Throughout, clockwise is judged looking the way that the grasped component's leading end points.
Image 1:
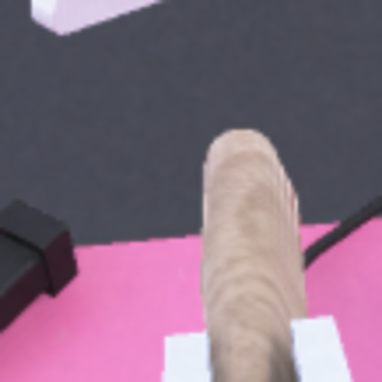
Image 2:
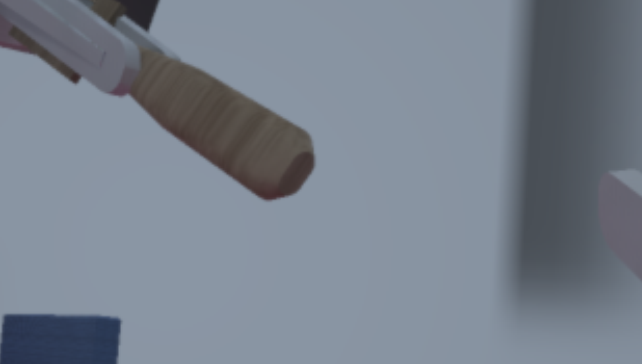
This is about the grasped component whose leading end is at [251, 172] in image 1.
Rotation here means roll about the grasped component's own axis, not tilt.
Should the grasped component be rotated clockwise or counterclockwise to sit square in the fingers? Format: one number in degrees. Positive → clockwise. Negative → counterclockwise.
19
